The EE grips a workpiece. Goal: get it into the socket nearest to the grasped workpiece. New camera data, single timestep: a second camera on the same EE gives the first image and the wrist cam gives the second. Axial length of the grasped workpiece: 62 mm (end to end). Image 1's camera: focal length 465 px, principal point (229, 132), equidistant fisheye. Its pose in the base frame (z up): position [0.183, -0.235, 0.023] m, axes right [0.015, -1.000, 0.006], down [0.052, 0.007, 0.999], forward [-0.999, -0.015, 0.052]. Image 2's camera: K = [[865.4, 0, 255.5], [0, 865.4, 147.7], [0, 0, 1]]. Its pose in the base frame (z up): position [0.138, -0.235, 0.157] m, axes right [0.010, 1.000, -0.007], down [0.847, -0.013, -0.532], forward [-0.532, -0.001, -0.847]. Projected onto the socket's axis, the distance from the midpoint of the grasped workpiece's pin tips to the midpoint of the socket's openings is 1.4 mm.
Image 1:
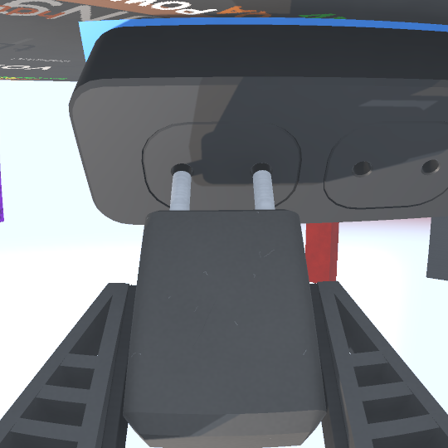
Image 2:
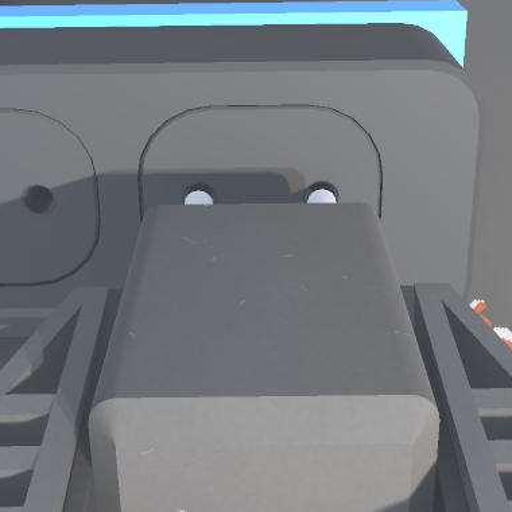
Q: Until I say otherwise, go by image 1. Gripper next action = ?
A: It's lined up and straight, so push it straight in.
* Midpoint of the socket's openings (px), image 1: (221, 171)
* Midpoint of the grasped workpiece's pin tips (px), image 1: (222, 175)
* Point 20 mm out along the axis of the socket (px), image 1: (222, 238)
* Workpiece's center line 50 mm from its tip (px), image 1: (224, 379)
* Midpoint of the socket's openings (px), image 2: (260, 197)
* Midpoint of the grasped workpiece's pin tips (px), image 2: (260, 201)
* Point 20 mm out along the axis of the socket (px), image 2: (261, 259)
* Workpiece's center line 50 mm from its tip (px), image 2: (263, 408)
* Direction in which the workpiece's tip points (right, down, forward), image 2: [0.00, -0.36, 0.93]
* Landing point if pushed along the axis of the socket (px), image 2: (260, 197)
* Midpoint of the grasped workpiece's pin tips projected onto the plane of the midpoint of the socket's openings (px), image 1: (222, 171)
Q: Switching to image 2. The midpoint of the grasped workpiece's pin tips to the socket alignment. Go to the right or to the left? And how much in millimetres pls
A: 0 mm
